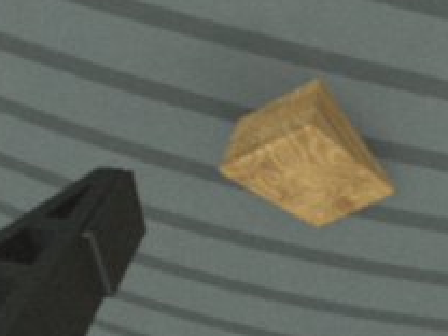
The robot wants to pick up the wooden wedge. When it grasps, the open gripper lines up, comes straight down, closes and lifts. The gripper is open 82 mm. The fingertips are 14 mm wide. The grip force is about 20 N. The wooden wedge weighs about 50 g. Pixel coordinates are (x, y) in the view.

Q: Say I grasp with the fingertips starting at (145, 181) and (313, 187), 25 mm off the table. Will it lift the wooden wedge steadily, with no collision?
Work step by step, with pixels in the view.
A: Way in: a finger hits the wooden wedge at (314, 178).
Answer: No
